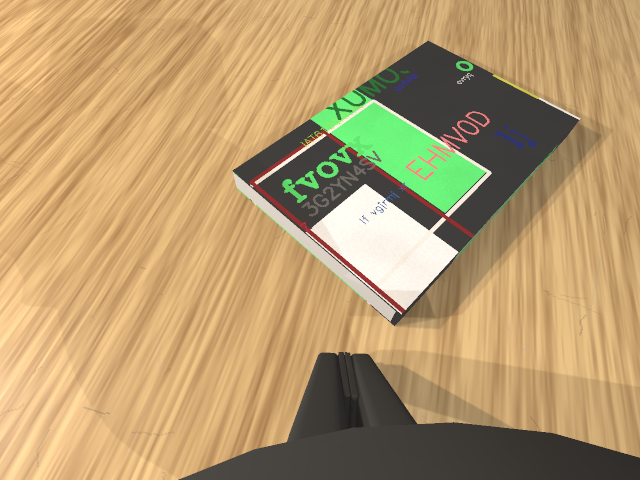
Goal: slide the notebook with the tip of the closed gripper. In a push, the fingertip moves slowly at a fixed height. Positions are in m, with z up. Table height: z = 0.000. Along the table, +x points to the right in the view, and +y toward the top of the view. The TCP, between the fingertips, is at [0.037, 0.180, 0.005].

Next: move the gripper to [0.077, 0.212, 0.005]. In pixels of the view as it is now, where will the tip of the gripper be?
[450, 277]

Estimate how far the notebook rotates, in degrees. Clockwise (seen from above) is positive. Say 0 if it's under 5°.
-14
